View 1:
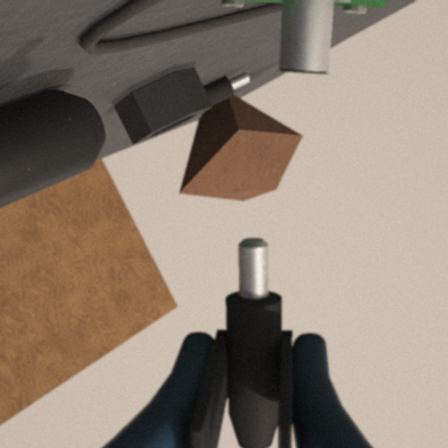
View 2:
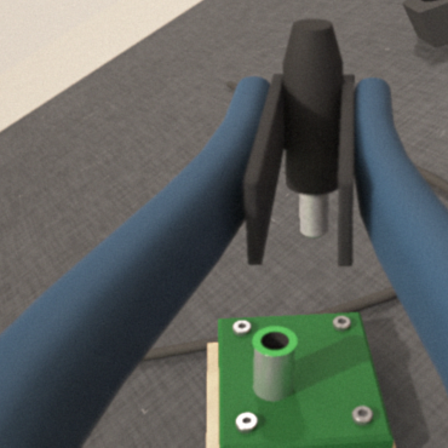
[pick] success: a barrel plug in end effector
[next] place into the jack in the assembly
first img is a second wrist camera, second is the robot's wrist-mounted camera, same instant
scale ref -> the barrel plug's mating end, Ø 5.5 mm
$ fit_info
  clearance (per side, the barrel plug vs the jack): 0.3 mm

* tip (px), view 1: (253, 239)
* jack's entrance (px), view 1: (303, 72)
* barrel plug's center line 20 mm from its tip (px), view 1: (254, 343)
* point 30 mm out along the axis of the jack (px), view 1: (292, 244)
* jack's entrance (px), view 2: (274, 341)
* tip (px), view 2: (314, 232)
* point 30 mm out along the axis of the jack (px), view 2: (279, 216)
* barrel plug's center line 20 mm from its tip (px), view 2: (313, 137)
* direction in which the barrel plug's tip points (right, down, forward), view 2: [0.00, 0.93, 0.36]
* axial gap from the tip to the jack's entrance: 29 mm
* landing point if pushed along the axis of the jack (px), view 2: (308, 354)
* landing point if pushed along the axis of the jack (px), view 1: (261, 70)
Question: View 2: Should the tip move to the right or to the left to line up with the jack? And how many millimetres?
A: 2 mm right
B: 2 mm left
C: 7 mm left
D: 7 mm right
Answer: C
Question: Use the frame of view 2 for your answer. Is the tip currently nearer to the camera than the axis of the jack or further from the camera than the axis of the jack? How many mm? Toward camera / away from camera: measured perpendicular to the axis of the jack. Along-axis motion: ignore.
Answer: 4 mm nearer
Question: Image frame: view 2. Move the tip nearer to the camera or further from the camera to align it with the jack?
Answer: further
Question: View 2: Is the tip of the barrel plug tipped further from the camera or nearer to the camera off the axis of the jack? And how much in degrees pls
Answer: 0.7° nearer
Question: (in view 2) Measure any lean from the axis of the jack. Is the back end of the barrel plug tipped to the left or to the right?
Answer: left
